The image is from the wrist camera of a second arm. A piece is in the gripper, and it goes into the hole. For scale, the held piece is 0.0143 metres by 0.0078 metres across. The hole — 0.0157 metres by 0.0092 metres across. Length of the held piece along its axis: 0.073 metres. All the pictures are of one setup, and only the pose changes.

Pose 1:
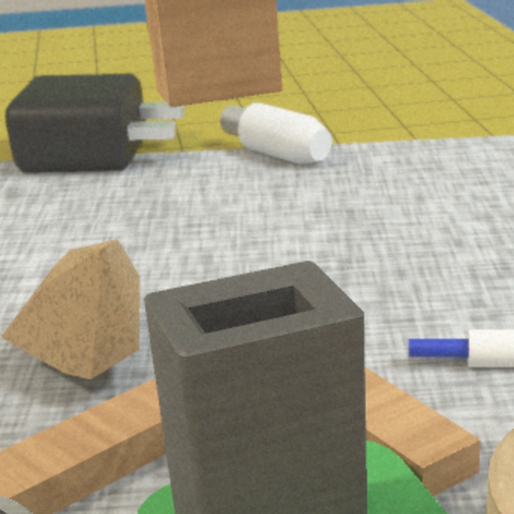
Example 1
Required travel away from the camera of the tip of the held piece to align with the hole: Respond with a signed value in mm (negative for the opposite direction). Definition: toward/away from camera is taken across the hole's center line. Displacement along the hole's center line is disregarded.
-5
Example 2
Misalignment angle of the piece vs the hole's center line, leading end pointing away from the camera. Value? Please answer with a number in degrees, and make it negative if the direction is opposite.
-0.2
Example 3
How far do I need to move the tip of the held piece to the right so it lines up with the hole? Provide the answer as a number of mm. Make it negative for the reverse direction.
2
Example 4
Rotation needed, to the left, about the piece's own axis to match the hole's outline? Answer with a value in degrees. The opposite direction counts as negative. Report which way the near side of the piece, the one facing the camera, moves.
-3.1

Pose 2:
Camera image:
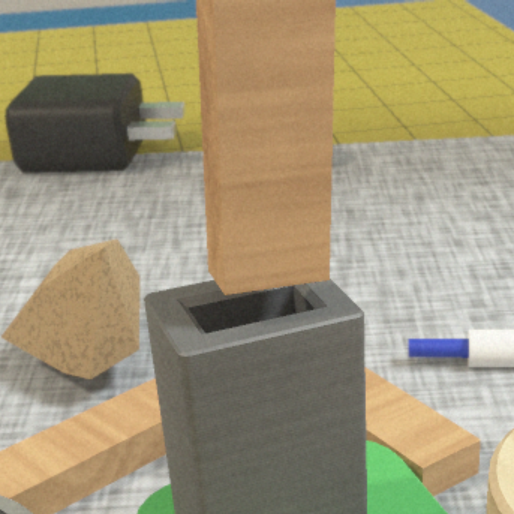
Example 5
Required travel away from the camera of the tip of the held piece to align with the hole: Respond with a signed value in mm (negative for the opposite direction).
2
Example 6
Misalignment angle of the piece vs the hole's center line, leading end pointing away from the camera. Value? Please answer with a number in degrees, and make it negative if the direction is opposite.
-0.9
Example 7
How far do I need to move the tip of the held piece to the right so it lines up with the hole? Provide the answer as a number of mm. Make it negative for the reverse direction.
-3
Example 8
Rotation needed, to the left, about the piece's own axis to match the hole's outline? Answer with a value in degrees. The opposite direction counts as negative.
-1.6

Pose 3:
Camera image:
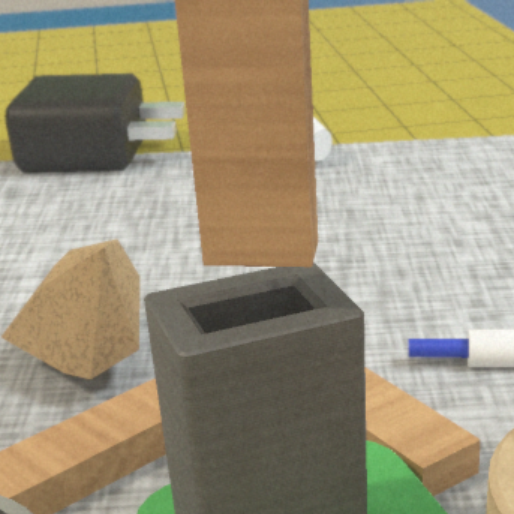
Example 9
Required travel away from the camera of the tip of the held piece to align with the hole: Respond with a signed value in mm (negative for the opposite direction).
0
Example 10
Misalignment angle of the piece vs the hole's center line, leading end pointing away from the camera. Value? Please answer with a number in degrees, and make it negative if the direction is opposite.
0.0
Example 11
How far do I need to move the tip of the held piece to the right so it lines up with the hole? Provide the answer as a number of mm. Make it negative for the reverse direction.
-2
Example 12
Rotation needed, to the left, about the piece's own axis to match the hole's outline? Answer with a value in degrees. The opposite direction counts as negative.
-28.4

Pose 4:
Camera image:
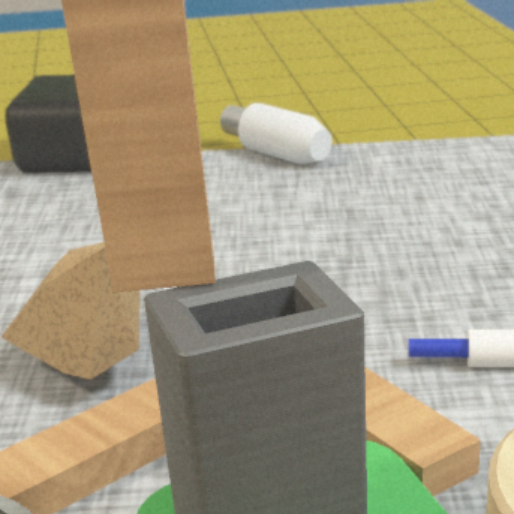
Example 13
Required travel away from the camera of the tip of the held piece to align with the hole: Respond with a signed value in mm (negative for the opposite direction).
-10
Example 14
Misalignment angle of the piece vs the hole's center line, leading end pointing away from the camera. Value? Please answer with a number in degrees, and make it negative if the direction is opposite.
-1.0
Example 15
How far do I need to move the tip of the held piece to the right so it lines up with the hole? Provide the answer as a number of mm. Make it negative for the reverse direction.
12
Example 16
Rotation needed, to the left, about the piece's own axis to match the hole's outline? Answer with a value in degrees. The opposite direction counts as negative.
-16.2

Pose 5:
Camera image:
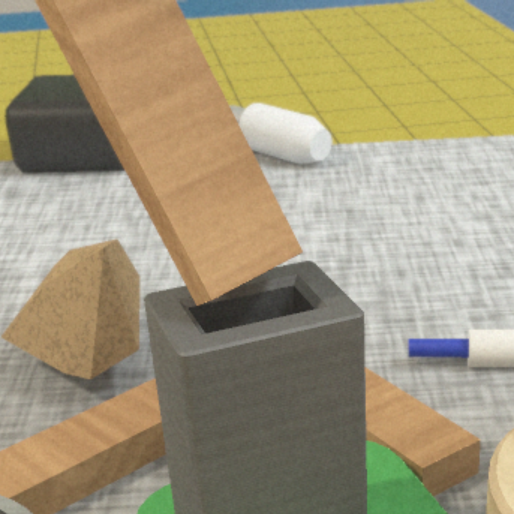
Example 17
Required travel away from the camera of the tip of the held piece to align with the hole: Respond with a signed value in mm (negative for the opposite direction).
0
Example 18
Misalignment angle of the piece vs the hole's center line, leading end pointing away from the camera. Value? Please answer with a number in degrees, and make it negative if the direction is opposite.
-23.7
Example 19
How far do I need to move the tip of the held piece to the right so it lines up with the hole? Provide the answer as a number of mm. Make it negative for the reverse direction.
0
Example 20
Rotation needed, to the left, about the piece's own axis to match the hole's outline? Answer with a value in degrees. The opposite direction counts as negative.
6.7

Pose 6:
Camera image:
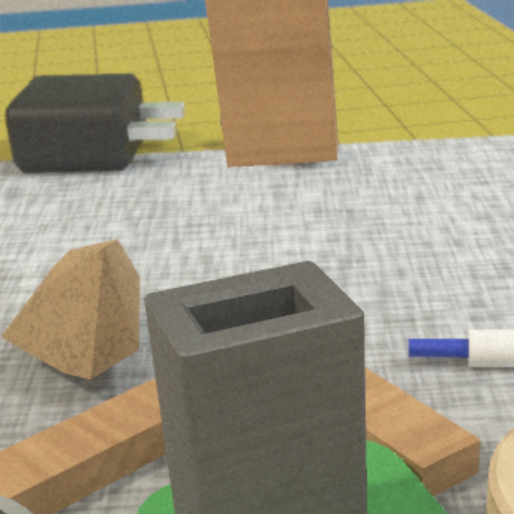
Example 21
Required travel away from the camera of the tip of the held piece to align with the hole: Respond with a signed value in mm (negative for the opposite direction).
-7
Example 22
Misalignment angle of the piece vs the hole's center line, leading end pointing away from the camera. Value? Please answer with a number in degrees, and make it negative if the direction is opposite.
-1.7
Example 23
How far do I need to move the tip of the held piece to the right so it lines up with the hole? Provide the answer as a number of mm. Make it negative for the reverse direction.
-6
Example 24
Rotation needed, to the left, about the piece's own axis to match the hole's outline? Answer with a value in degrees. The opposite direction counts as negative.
-25.0

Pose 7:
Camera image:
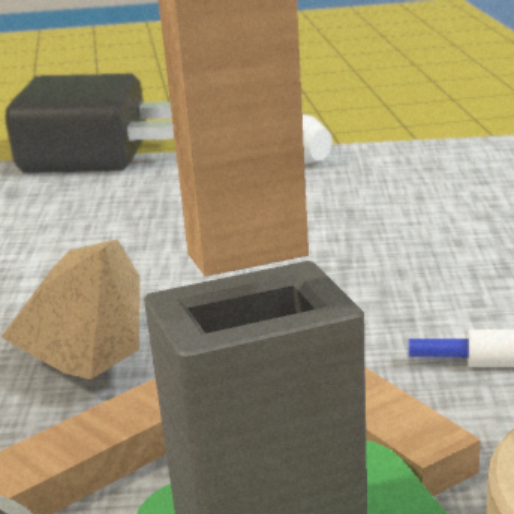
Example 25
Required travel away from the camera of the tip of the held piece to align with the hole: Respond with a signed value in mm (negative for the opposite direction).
0
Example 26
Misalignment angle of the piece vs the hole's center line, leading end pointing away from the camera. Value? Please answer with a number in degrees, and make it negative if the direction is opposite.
0.0
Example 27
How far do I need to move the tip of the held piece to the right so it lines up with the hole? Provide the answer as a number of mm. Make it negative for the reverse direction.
0
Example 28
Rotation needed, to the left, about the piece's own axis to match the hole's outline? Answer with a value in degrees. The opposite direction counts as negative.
0.0

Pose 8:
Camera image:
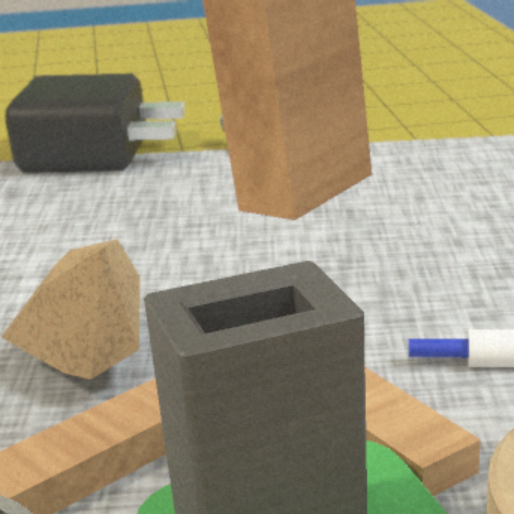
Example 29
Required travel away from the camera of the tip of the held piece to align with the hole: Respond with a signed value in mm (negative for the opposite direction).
18
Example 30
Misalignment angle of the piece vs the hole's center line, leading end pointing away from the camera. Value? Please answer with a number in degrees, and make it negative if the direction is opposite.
-1.4
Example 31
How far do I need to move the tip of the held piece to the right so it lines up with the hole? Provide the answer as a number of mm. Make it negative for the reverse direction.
-8
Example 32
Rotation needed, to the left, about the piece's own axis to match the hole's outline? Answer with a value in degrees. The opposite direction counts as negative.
30.8
